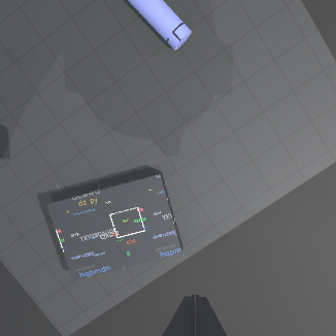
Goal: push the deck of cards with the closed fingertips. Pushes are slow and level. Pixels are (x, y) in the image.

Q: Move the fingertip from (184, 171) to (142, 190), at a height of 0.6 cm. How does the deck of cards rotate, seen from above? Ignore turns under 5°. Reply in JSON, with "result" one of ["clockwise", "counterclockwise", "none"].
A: {"result": "counterclockwise"}
